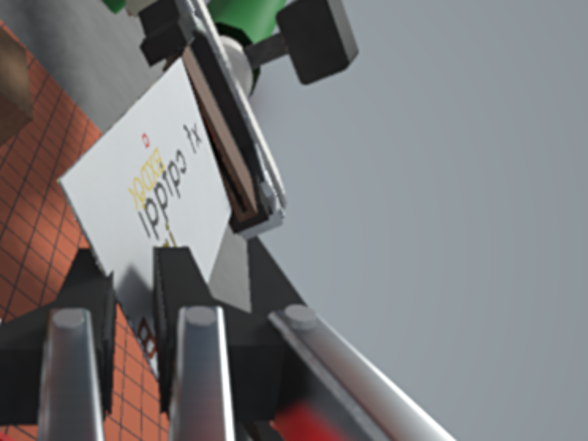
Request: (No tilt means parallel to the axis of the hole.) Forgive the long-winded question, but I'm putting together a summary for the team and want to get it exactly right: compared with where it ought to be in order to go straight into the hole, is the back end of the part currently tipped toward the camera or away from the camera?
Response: Away

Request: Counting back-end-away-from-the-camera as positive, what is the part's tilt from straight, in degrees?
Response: 4.6 degrees

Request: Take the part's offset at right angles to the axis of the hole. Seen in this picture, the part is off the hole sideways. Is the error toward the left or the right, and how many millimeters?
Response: Toward the left, 2.0 mm

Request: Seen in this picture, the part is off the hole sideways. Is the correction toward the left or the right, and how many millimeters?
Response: Toward the right, 2.0 mm

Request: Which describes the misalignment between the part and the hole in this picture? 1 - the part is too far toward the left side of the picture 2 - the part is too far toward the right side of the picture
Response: 1

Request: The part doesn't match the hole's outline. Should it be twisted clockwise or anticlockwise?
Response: anticlockwise

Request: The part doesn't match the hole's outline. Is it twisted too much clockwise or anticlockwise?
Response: clockwise

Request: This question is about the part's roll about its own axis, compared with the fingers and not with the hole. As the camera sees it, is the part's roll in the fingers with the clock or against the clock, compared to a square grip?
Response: against the clock

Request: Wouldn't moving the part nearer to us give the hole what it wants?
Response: No

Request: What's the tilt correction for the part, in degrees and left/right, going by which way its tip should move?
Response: 10.5° left

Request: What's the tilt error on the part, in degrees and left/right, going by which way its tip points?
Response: 10.5° right

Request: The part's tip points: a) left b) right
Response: b
